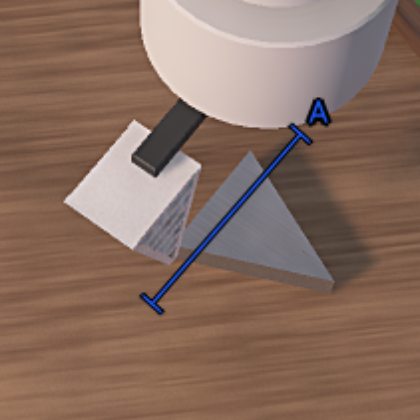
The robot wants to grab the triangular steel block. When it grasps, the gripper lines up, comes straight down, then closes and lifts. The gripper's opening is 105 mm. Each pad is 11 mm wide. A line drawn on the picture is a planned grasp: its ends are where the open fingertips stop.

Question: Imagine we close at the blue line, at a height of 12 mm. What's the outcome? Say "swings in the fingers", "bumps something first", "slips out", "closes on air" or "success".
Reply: success
